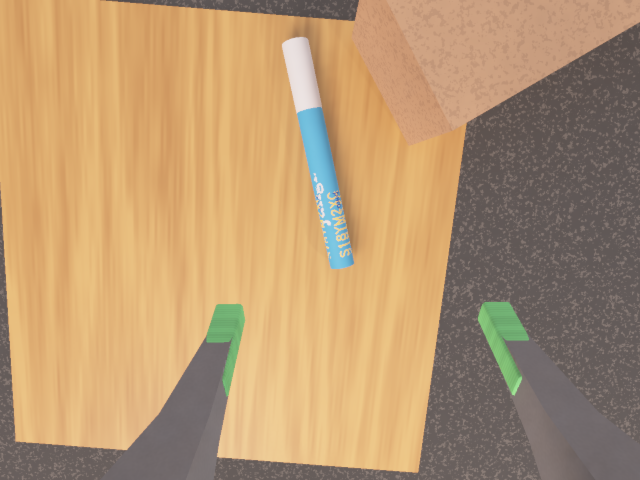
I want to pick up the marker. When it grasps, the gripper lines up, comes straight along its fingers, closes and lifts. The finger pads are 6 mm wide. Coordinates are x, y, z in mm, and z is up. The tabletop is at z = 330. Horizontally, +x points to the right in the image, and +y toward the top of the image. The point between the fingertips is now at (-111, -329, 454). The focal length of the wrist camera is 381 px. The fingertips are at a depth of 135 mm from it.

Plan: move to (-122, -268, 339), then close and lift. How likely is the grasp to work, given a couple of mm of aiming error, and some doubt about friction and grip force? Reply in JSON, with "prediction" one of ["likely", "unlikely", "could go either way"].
{"prediction": "likely"}

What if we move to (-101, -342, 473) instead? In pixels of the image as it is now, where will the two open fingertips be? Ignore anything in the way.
(265, 375) and (533, 373)

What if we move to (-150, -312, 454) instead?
(131, 266) and (369, 264)

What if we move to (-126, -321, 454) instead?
(199, 291) and (436, 289)

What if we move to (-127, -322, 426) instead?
(217, 274) and (413, 272)
